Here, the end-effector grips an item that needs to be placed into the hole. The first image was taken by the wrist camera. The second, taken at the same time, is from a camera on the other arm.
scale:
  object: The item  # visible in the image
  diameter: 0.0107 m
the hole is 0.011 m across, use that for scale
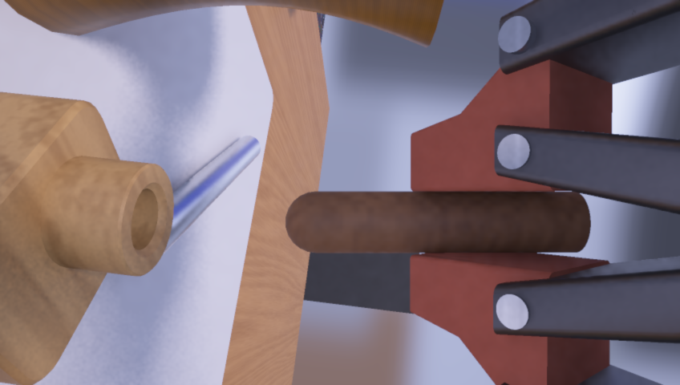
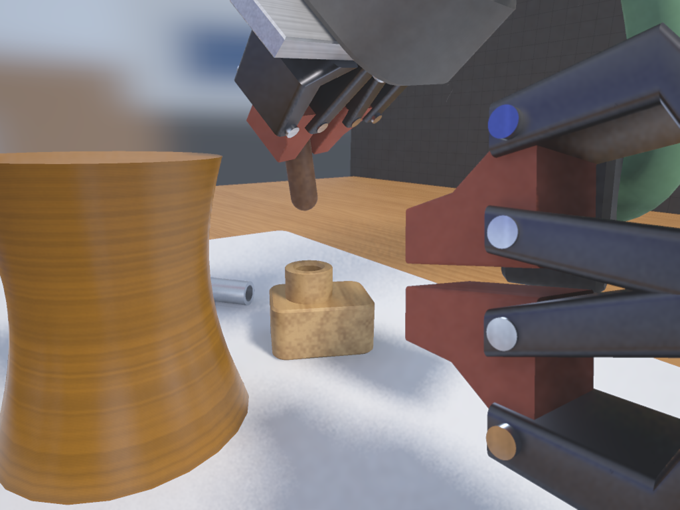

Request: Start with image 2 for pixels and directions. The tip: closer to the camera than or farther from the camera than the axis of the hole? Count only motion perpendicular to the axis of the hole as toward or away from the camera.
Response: Closer

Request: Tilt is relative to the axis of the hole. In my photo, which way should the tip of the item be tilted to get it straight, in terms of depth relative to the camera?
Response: Toward the camera

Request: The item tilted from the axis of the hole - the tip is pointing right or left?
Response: Right

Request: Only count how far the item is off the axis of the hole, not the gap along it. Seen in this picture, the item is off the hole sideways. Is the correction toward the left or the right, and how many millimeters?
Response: Toward the right, 1 mm

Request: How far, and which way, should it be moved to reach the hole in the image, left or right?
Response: 1 mm right
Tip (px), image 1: (285, 221)
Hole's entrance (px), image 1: (150, 219)
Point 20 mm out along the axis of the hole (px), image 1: (260, 232)
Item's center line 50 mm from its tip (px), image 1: (570, 222)
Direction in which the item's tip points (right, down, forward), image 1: [-1.00, 0.00, -0.02]
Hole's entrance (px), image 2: (308, 266)
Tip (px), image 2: (306, 210)
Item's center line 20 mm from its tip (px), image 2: (299, 159)
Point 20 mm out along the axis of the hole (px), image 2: (308, 219)
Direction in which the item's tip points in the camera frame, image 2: [0.11, 0.95, 0.30]
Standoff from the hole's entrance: 24 mm
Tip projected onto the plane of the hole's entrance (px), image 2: (306, 268)
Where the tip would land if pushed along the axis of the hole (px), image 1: (149, 206)

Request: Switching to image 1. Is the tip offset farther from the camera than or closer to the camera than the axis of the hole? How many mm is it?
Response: Closer, 1 mm

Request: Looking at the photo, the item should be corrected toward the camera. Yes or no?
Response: No

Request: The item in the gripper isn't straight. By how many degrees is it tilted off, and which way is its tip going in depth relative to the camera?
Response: 4°, tip toward the camera

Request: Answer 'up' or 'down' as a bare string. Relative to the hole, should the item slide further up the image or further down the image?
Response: down

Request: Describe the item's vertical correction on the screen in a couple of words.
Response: Move it down
